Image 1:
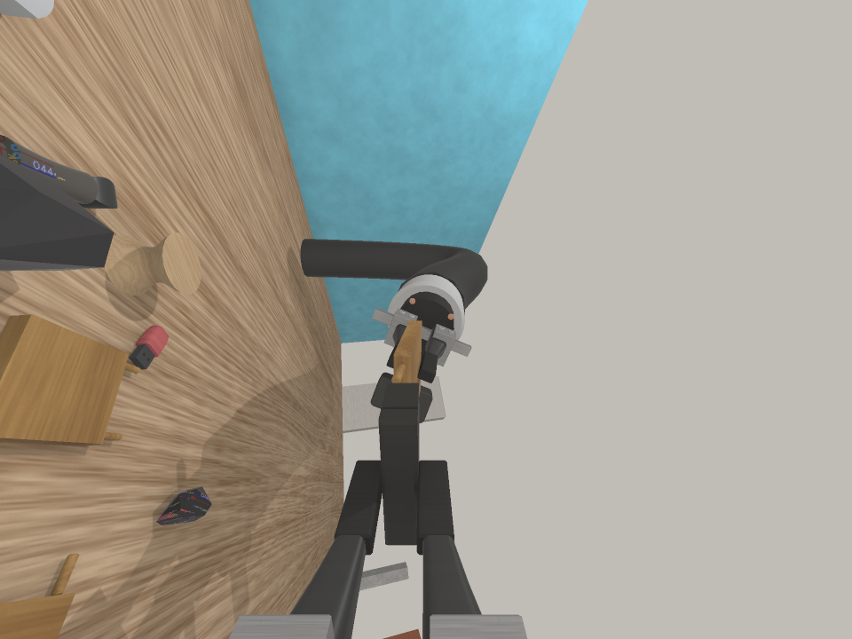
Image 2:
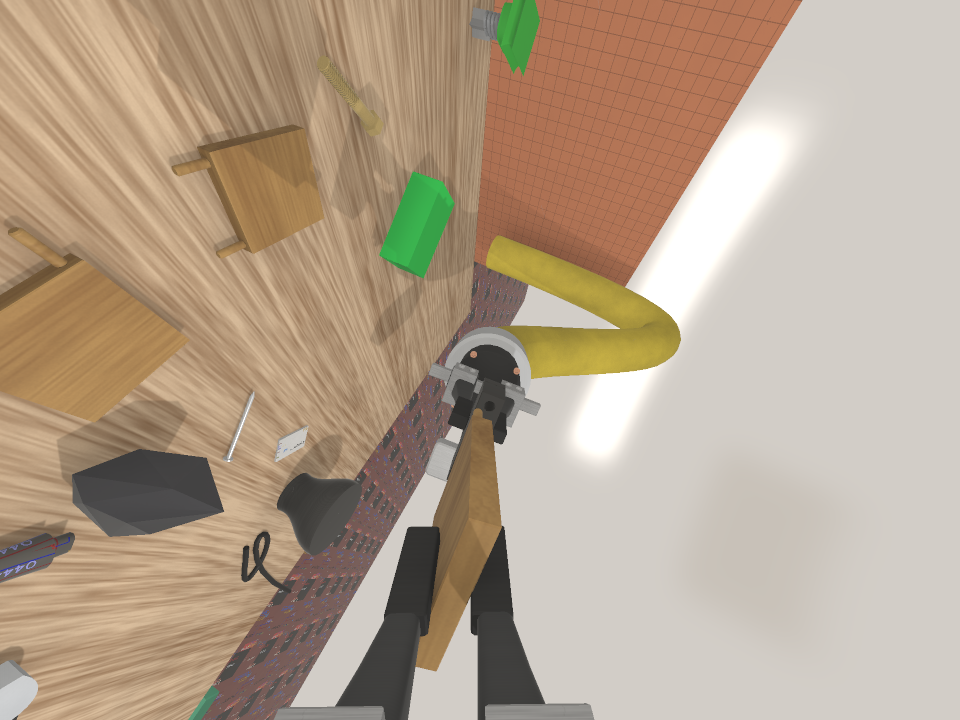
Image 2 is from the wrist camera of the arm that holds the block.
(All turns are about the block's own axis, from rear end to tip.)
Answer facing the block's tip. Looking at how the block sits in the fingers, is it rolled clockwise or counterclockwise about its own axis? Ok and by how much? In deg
Counterclockwise, 20°
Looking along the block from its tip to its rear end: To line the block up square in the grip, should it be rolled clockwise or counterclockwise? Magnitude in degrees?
Clockwise, 20°
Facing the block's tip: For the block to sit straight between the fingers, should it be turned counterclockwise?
No
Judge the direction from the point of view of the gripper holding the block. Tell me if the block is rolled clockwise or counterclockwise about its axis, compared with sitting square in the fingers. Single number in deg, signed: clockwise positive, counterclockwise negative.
20
